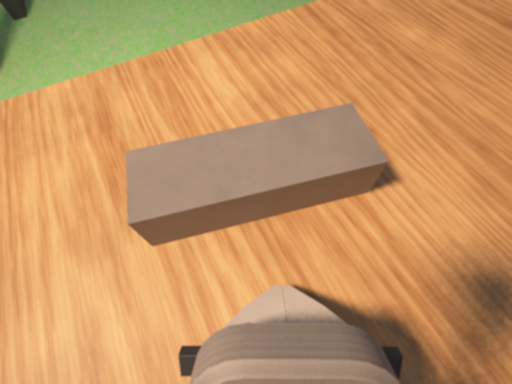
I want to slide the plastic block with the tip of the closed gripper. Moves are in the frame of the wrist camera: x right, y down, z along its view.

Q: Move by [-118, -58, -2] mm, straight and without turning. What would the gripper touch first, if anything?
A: The plastic block

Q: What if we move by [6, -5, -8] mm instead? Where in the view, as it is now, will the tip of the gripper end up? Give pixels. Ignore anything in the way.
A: [292, 288]
